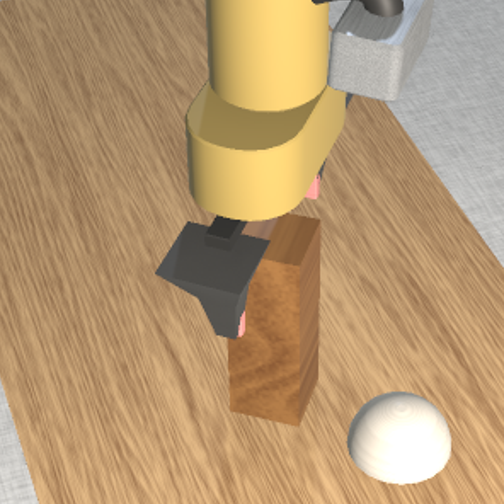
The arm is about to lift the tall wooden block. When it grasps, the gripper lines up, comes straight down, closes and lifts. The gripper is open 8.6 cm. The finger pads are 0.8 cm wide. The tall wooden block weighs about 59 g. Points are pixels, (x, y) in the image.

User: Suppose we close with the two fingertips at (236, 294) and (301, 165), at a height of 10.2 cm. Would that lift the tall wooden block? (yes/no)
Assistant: no
